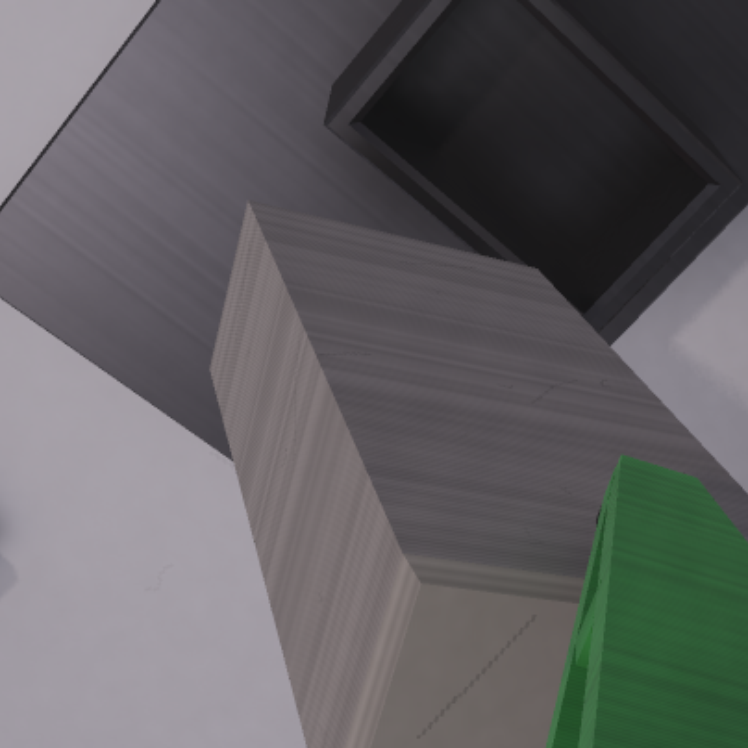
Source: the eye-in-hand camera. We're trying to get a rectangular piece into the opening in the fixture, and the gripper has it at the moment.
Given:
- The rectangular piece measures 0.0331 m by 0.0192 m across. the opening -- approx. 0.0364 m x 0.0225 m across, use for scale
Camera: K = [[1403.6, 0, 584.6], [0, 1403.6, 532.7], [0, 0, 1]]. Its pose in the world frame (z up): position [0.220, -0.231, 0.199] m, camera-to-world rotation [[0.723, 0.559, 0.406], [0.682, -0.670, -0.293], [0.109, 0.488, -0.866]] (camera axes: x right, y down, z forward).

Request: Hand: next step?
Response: Tilt the rectangular piece's back end 12° to the left, pivoting on its leading end. Twist it 24° clockwise, as seen from its back end. Move the rectangular piece 20.8 mm to the right and 11.7 mm nearer to the camera. Then guide it straight in.
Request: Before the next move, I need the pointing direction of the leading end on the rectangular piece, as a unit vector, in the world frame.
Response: [-0.15, -0.15, -0.98]
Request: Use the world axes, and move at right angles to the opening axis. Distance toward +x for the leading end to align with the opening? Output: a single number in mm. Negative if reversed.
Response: +5.8
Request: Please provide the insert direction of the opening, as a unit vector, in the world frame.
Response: [0.00, 0.00, -1.00]
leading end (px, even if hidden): (374,313)
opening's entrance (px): (539,155)
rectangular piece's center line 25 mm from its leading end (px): (423,399)
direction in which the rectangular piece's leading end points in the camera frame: [-0.32, -0.46, 0.83]
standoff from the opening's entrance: 16.9 mm
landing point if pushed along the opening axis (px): (377,265)
